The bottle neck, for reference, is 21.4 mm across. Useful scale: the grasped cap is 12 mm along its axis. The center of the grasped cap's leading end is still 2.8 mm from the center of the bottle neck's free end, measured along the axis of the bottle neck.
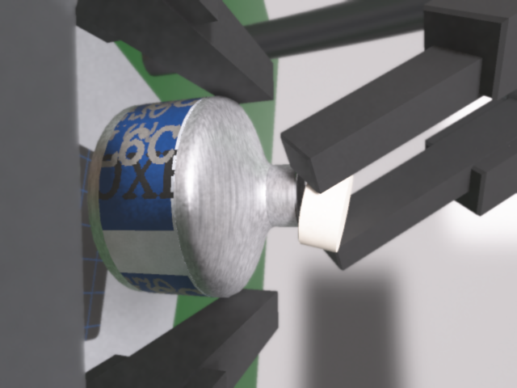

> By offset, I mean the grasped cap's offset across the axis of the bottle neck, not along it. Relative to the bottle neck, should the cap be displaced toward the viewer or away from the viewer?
Away from the viewer
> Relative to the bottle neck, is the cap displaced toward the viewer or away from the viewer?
Toward the viewer
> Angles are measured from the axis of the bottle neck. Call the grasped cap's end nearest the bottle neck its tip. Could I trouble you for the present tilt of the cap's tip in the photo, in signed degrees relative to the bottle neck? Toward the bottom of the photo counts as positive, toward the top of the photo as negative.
-12°
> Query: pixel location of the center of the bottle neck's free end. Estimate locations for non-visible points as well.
[301, 195]
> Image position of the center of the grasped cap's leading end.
[308, 205]
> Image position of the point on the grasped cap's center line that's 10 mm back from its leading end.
[339, 211]
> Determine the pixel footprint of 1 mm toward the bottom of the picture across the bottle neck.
3.0
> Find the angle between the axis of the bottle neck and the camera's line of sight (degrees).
80°
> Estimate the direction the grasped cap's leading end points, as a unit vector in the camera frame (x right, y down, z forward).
[-0.94, -0.19, 0.30]
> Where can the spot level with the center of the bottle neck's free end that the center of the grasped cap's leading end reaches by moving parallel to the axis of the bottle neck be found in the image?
[300, 205]
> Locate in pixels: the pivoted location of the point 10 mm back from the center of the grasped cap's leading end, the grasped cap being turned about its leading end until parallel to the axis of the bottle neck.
[339, 204]
